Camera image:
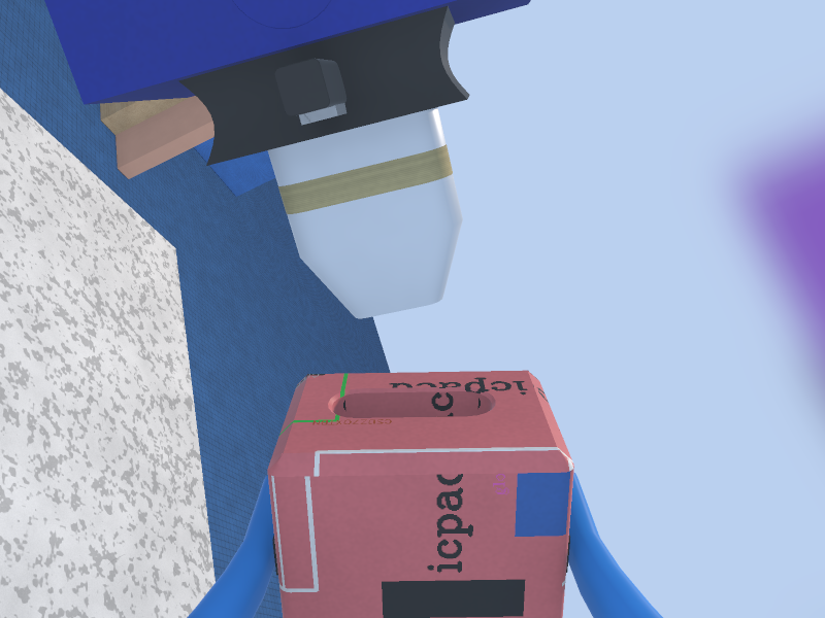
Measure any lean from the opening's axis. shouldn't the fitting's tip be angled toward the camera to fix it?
no
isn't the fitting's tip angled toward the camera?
yes
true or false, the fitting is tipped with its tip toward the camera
true
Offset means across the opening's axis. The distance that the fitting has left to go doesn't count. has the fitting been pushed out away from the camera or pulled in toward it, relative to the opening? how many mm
pushed out away from the camera, 2.0 mm
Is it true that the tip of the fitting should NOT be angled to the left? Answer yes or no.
no
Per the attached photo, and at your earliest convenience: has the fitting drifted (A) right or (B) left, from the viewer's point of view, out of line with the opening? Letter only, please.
B
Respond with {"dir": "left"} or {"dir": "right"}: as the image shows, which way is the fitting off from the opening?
{"dir": "left"}
